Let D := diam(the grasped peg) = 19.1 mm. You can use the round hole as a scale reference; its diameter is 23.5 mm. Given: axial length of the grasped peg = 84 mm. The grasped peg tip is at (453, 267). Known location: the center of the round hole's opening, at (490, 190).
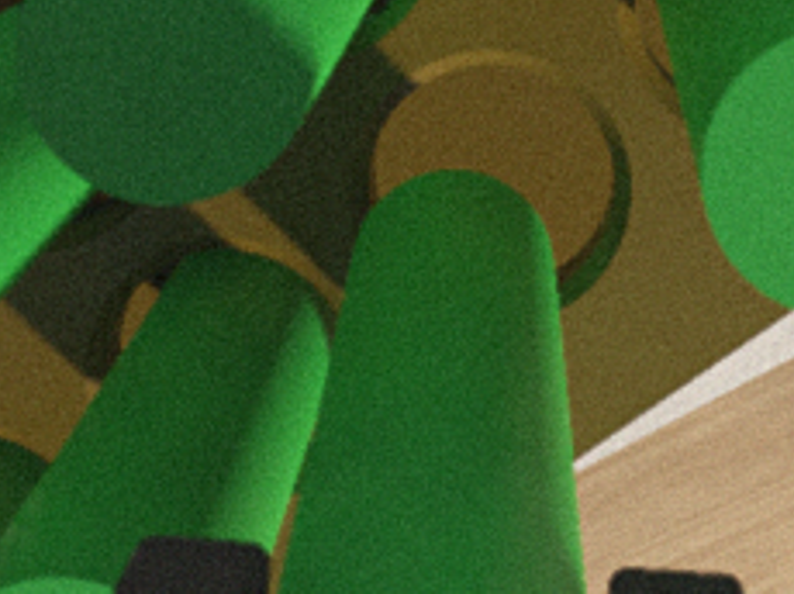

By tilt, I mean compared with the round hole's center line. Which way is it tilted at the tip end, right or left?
left
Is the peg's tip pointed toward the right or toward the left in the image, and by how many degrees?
Toward the left, 2.5°
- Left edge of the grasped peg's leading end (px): (354, 251)
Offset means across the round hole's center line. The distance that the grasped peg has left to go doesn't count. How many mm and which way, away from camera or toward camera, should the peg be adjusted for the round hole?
7.8 mm toward the camera.
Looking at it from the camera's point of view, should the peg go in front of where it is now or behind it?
front
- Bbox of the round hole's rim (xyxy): [367, 68, 614, 311]
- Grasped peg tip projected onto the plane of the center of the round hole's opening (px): (453, 265)
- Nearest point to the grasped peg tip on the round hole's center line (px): (490, 191)
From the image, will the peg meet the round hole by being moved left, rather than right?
No
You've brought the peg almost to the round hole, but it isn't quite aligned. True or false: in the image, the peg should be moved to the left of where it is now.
False
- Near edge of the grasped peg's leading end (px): (469, 169)
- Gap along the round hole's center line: 0.5 mm
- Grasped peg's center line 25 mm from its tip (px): (446, 370)
